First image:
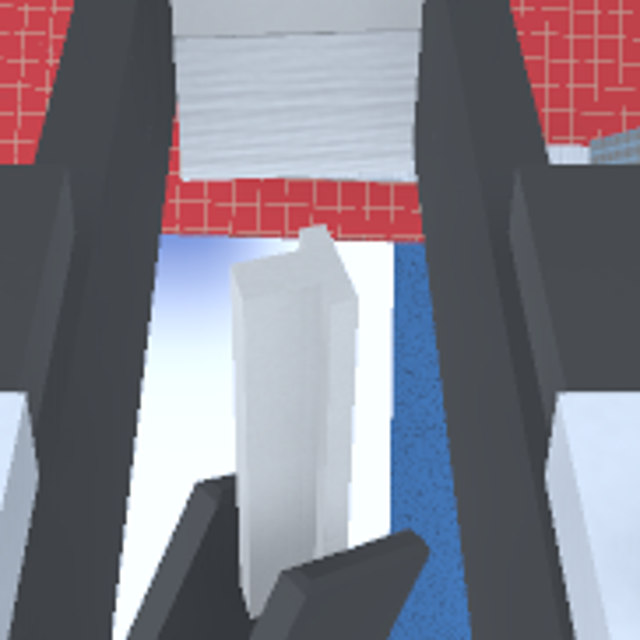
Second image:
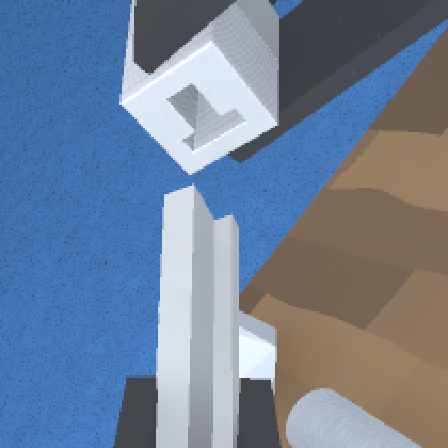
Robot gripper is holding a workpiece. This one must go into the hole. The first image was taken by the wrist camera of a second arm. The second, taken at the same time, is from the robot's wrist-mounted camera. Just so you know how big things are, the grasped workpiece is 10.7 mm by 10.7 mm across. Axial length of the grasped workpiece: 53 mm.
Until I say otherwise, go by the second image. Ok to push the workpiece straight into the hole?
No. Roll the workpiece 13 degrees anticlockwise, as seen from its back end. Then slide it straight in.
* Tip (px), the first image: (289, 270)
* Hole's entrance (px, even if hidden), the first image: (289, 105)
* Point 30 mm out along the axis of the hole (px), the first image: (288, 329)
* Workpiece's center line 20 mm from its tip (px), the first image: (288, 405)
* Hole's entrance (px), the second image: (199, 115)
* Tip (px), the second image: (193, 214)
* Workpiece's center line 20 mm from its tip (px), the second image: (191, 317)
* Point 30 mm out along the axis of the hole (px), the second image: (190, 258)
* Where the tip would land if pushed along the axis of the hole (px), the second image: (200, 115)
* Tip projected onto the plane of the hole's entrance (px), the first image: (290, 106)
